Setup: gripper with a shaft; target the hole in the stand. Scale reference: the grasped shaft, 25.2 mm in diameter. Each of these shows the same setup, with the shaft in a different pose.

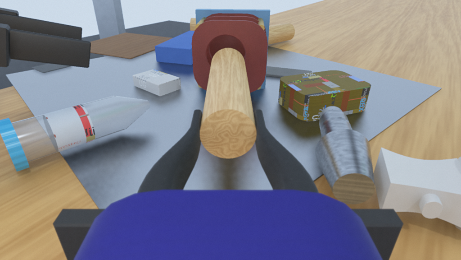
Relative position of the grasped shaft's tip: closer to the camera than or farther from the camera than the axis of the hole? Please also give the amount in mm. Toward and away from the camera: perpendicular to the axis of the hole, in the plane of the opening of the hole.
3 mm farther
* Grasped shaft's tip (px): [228, 64]
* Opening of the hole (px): [225, 55]

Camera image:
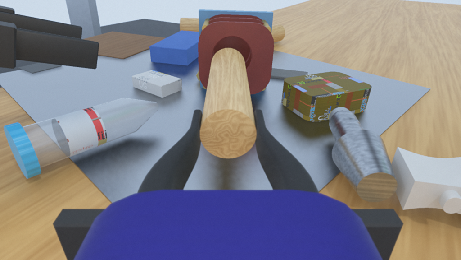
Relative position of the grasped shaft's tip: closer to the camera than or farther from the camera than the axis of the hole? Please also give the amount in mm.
3 mm farther
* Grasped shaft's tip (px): [228, 64]
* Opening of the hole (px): [232, 56]
